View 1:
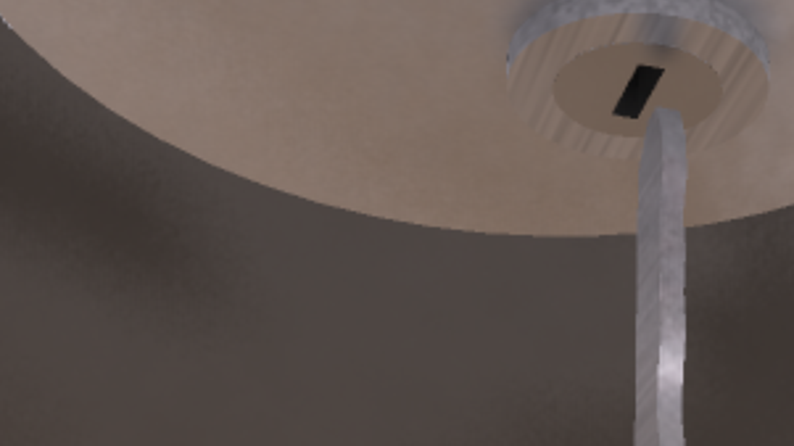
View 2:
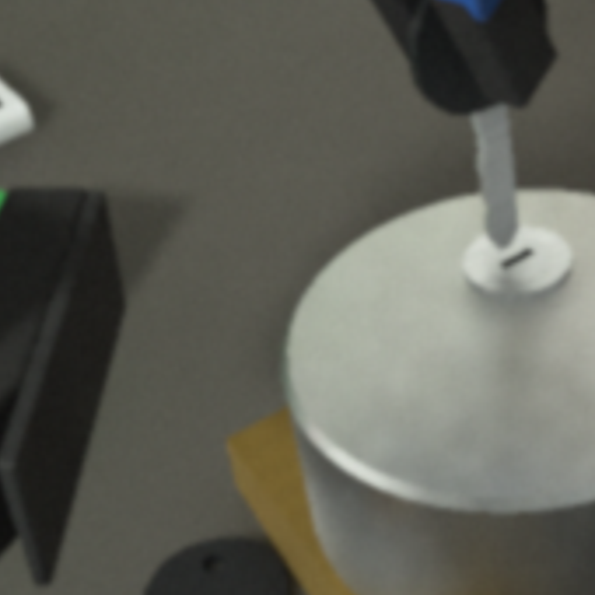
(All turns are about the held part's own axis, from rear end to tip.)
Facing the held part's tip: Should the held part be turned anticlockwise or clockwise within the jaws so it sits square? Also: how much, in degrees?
18 degrees clockwise
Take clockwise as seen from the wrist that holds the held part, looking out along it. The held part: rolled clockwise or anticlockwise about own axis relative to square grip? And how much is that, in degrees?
18 degrees clockwise
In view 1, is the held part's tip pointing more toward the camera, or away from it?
away
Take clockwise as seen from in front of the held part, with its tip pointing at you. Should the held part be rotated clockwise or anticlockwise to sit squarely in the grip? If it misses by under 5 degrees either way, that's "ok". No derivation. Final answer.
clockwise
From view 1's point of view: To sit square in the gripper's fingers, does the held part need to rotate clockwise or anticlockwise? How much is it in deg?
18 degrees anticlockwise
